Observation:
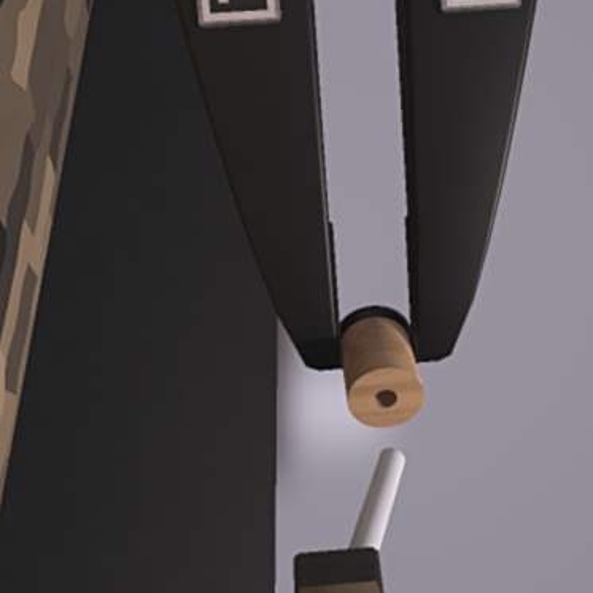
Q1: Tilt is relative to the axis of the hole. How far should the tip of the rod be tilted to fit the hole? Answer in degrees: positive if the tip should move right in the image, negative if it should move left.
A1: -21°

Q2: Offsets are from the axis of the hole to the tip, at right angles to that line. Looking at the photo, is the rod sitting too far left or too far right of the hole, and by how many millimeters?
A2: Too far left, 1 mm

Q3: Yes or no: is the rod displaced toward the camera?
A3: Yes

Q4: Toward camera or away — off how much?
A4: 10 mm toward the camera.

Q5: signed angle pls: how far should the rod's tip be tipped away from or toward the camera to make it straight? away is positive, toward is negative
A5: -5°

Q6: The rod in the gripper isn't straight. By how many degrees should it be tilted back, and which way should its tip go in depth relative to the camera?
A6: 5°, tip toward the camera
